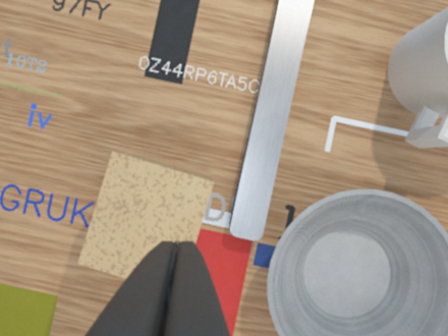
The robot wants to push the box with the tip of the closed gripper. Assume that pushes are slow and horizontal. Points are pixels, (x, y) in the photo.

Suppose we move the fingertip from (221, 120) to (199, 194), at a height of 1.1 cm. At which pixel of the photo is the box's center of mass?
(153, 214)

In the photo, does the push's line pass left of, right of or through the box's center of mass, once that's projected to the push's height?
Right of it

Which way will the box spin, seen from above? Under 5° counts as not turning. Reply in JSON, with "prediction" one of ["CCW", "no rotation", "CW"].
{"prediction": "CW"}
